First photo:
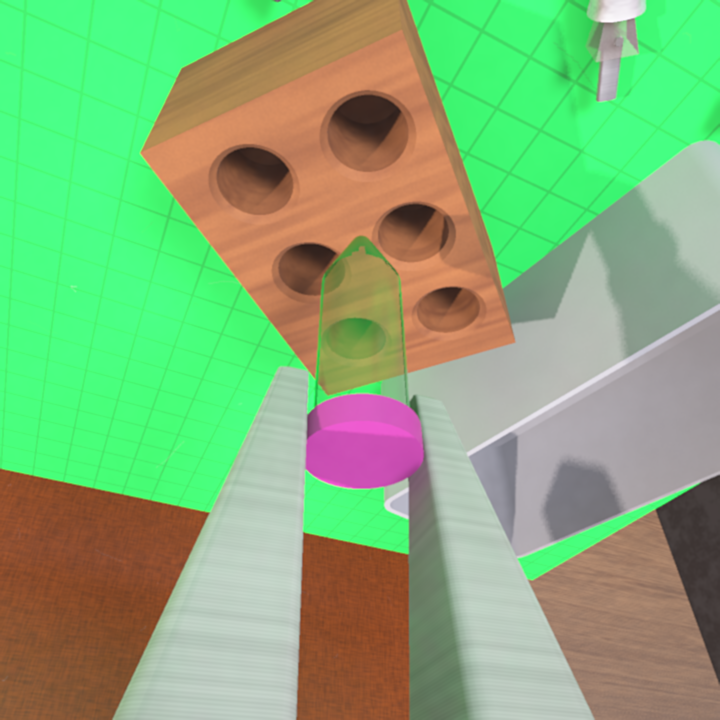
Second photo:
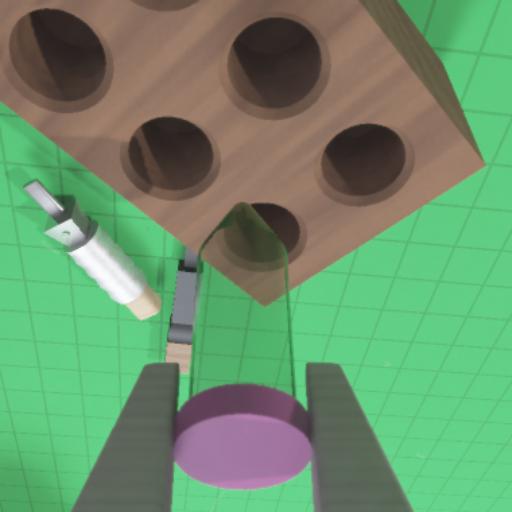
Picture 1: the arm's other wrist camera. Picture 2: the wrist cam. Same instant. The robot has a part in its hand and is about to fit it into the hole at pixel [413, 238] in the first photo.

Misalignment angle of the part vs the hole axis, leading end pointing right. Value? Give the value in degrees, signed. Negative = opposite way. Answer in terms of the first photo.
0
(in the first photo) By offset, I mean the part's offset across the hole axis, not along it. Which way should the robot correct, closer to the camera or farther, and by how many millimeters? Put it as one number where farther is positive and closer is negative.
+11.3 mm
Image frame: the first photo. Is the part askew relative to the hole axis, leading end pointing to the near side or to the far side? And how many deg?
0 degrees
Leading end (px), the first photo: (361, 243)
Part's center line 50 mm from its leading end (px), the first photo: (361, 378)
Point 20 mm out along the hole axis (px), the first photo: (417, 279)
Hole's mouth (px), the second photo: (170, 159)
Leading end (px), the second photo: (242, 210)
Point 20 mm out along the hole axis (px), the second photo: (164, 206)
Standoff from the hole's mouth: 16.1 mm
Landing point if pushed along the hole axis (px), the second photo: (242, 173)
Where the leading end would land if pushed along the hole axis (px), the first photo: (361, 210)
